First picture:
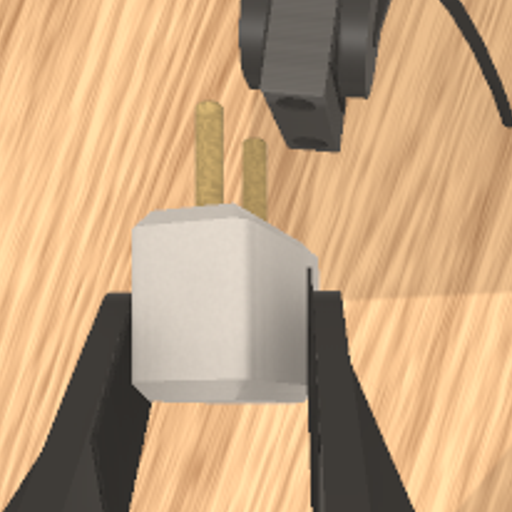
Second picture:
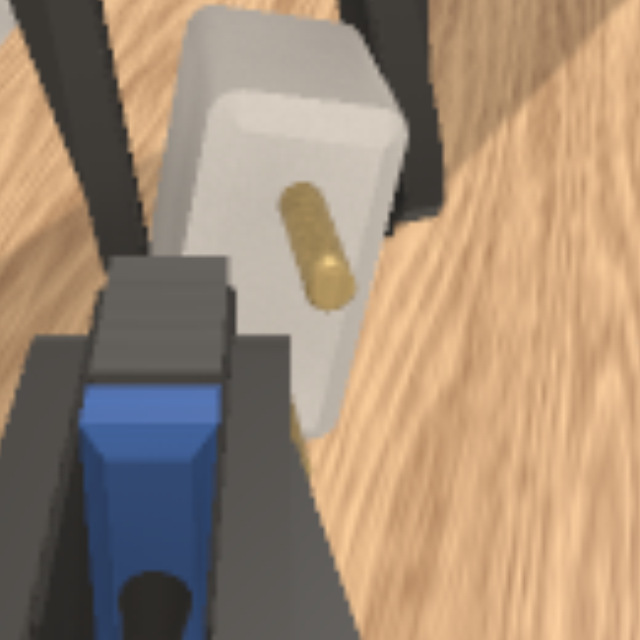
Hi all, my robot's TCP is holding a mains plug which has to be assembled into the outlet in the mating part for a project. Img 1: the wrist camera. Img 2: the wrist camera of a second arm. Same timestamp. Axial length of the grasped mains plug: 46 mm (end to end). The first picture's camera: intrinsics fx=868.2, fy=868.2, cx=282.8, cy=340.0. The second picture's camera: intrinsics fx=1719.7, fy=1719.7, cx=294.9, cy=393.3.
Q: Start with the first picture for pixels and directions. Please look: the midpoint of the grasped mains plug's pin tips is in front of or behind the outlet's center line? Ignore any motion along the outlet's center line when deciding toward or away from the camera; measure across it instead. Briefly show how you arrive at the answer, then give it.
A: The first picture: tip at (233, 123), outlet at (303, 125)
The second picture: tip at (309, 386), outlet at (177, 400)
Let g be the gap along the axis, d the offset away from the first picture's camera, and s the offset to the right in the first picture
s ≈ -11.5 mm
In the first picture it looks 1.3 mm out along the axis: 0.95 g + 0.3 d + 0.01 s = 1.3
In the second picture it looks 2.4 mm out along the axis: 0.54 g - 0.79 d - 0.28 s = 2.4
Solving: g = 1.0 mm, d = 1.7 mm
Answer: Behind
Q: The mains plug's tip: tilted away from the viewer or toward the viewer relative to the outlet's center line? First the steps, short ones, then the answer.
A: If it were straight, the mains plug would be seen about 73° from end-on
It's seen about 71° from end-on
Its back end leans 73 - 71 = 2° toward the viewer, so its tip points away from the viewer
Answer: Away
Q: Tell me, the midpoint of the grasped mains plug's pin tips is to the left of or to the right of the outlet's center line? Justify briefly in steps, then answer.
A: Tip at (233, 123), outlet at (303, 125)
Gap along the axis ≈ 1.0 mm
Pushed straight in, it lands at (234, 117)
Its miss has a component of 69.6 px to the left
Scale that way ≈ 6.07 px/mm
Offset = 69.6 / 6.07 = 11.5 mm
Answer: Left
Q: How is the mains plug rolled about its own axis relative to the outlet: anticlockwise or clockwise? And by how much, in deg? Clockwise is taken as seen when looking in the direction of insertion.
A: Anticlockwise, 11°
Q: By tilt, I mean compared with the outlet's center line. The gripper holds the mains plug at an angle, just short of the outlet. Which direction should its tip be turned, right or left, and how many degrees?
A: Right, 8 degrees
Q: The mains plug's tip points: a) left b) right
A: a
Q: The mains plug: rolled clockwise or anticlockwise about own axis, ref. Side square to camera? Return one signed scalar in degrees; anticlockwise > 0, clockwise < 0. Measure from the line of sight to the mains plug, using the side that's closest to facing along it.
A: 23
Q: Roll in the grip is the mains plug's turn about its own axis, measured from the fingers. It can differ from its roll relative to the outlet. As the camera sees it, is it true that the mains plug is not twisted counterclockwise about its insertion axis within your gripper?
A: No
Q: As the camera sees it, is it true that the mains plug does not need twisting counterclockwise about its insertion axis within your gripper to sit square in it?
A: Yes
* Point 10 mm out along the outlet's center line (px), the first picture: (294, 184)
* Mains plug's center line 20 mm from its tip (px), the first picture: (233, 242)
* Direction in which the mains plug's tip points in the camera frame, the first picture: [-0.01, -1.00, 0.09]
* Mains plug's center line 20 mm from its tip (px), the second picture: (278, 278)
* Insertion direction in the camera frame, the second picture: [0.00, 0.53, -0.85]
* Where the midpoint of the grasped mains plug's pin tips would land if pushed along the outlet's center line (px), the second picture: (309, 393)
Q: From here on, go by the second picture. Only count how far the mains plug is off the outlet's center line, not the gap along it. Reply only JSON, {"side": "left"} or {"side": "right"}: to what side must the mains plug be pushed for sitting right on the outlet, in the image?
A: {"side": "left"}
